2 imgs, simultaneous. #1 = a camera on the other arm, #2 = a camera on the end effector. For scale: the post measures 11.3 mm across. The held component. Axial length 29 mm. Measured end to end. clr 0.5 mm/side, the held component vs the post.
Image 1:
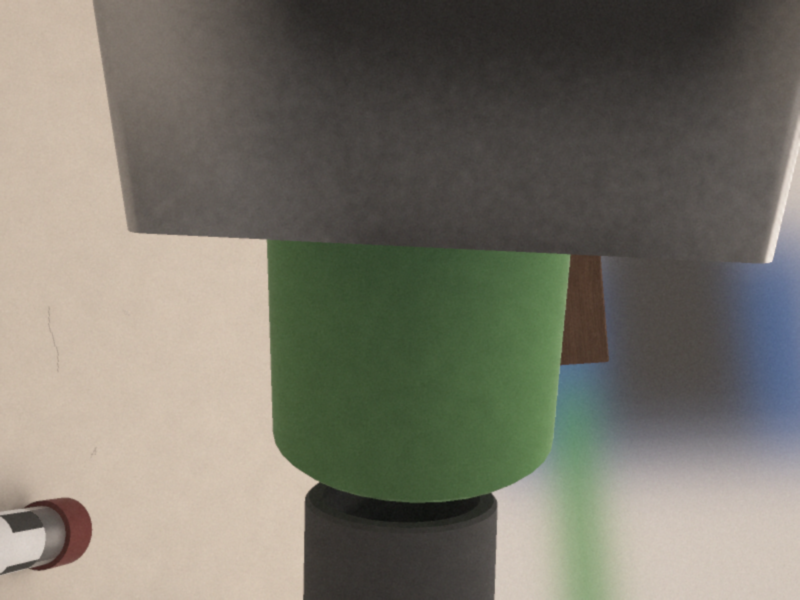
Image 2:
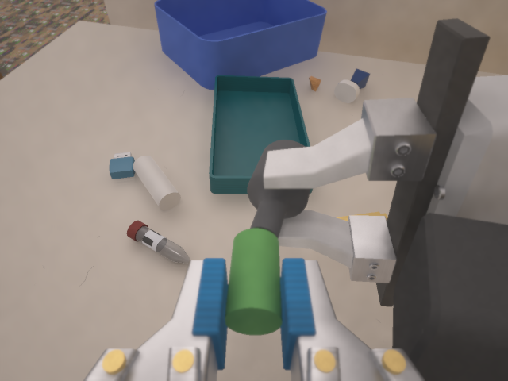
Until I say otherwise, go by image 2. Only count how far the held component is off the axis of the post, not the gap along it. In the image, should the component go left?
No
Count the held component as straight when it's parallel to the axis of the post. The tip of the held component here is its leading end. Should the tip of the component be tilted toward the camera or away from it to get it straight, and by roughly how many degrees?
Toward the camera, 4°
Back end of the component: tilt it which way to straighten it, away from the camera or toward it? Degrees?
Away from the camera, 4°
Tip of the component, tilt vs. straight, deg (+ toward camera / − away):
-4°
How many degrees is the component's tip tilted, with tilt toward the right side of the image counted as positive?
-13°
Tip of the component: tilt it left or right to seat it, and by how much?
Right by 13°
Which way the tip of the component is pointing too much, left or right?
It points too much to the left.
